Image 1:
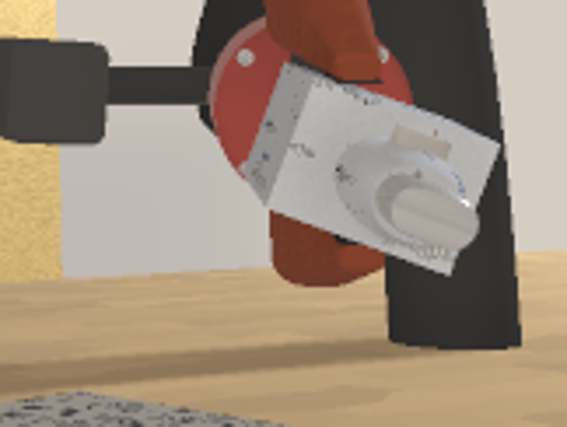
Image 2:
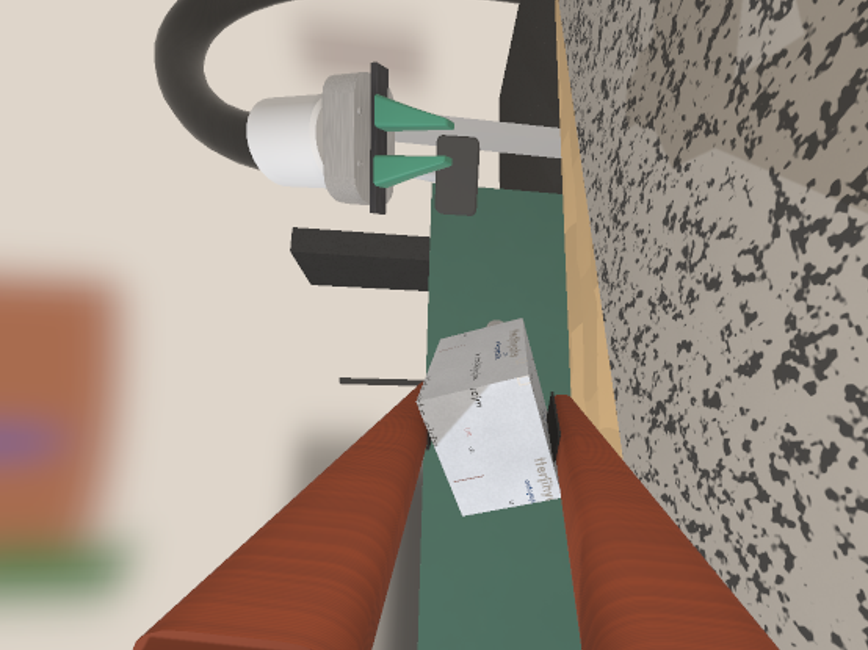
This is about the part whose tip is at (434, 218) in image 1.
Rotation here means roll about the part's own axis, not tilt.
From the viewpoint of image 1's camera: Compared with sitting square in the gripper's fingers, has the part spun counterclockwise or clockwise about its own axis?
Clockwise
